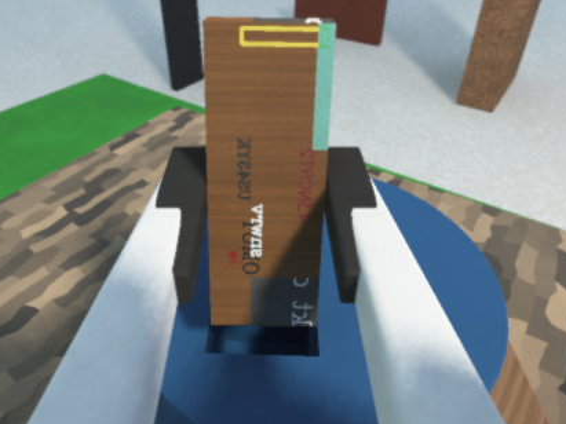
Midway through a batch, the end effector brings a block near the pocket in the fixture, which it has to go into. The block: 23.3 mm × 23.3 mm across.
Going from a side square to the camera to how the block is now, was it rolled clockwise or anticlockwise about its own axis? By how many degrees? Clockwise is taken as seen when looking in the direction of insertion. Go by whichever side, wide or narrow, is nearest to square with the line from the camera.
0°
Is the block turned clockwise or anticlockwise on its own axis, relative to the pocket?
anticlockwise
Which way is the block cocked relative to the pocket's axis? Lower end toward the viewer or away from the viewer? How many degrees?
15° toward
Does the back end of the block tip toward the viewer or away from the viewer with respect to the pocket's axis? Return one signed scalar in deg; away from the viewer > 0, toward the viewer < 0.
15
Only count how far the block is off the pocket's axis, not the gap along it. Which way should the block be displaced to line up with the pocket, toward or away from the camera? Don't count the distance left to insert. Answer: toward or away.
away
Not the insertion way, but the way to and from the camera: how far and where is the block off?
5 mm too close to the camera
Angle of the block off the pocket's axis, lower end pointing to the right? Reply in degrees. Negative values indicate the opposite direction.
-1
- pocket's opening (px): (264,308)
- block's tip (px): (263,297)
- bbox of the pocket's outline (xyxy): [204, 268, 319, 356]
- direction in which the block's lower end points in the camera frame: [-0.02, 0.95, 0.32]
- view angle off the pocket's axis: 39°
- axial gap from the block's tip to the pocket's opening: 10 mm
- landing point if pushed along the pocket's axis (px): (264,322)
